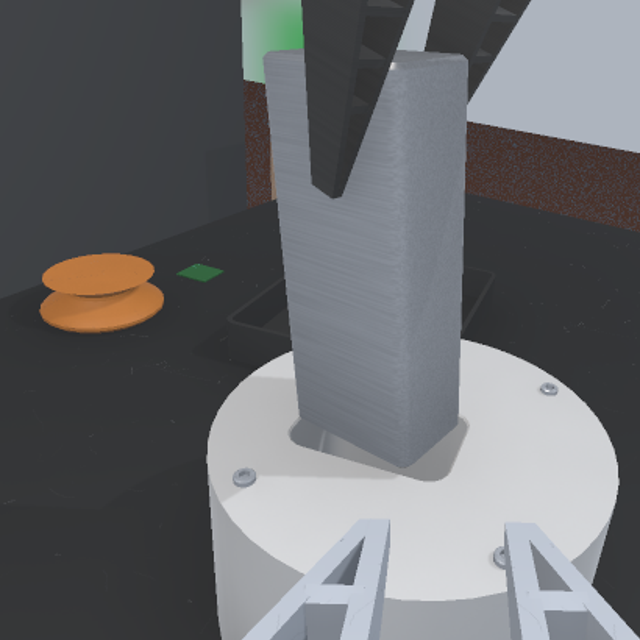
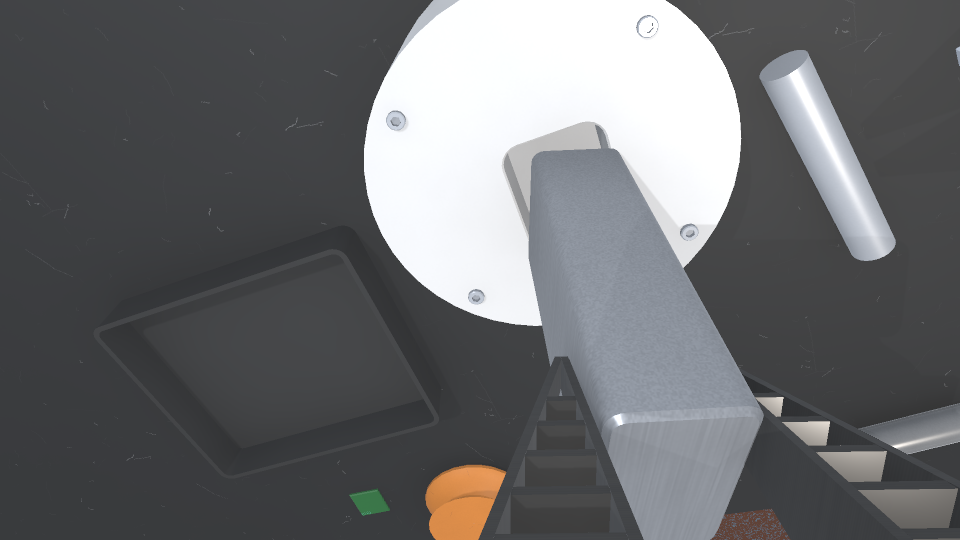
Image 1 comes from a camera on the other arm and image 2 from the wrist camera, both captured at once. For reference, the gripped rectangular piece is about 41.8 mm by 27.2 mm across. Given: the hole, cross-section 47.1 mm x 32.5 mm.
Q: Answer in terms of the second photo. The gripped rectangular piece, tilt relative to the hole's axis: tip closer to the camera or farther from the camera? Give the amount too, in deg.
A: closer, 5°

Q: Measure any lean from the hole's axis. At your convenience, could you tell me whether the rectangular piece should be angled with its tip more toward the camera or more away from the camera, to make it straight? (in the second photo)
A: Away

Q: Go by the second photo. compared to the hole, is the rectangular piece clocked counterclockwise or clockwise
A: clockwise

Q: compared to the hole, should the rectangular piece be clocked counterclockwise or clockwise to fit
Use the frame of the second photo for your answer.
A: counterclockwise

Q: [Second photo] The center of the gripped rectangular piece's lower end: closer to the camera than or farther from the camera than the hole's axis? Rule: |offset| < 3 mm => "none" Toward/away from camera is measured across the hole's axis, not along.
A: none

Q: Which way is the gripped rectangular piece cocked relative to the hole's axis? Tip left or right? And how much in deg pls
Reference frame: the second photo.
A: left, 1°
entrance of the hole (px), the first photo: (381, 427)
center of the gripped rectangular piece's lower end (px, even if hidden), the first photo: (378, 420)
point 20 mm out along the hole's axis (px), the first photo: (385, 370)
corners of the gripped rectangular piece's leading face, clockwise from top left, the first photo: (299, 417), (356, 380), (457, 424), (404, 470)
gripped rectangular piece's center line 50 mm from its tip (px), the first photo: (372, 262)
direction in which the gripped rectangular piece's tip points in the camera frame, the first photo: [-0.01, 0.90, 0.43]
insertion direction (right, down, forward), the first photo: [-0.10, 0.90, 0.43]
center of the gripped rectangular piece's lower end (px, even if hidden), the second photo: (571, 208)
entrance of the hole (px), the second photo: (569, 201)
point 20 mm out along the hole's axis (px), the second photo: (578, 231)
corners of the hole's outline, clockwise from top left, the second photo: (498, 153), (600, 117), (634, 245), (542, 273)
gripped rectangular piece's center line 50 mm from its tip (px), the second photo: (605, 308)
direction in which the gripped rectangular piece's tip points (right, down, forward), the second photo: [-0.05, -0.60, 0.80]
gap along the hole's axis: 2.2 mm
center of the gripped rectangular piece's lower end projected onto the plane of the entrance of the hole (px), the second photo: (570, 205)
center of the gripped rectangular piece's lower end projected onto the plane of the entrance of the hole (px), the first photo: (377, 426)

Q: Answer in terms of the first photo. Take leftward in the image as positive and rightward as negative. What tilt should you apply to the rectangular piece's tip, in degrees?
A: 5°

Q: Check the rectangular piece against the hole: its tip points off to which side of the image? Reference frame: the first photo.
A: Right
